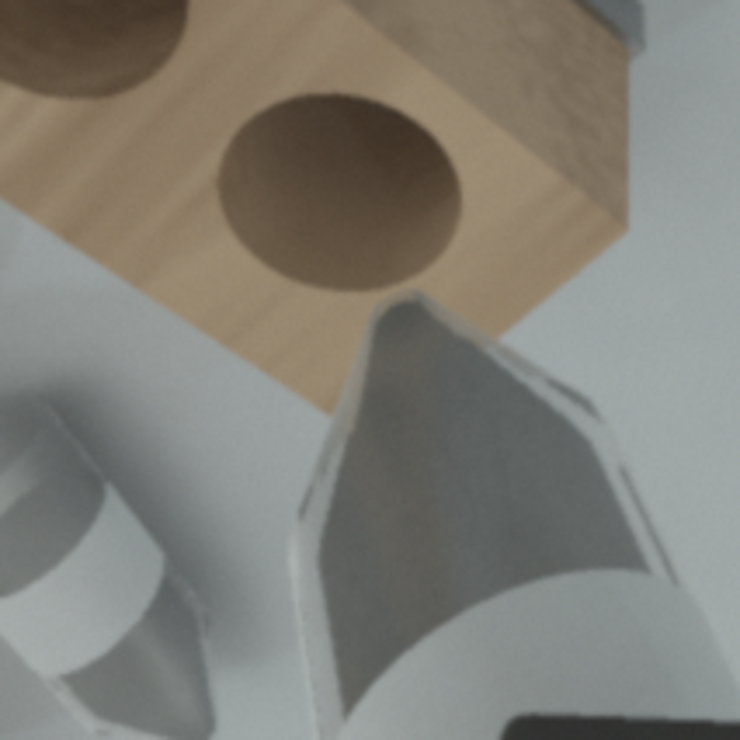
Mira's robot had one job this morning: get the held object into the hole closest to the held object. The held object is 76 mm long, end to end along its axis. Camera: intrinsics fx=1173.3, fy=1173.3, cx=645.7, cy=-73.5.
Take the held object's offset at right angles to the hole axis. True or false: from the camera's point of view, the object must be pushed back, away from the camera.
True
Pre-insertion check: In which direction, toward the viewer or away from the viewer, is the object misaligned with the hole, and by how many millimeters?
Toward the viewer, 5 mm
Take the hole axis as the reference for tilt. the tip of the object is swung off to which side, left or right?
left
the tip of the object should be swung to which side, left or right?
right
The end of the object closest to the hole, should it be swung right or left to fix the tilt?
It should be swung right.
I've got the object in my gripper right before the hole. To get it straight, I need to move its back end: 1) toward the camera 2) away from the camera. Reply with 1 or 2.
2
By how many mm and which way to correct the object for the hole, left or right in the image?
9 mm left
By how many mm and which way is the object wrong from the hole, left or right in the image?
9 mm right
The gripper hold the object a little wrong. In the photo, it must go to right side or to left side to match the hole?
Left side
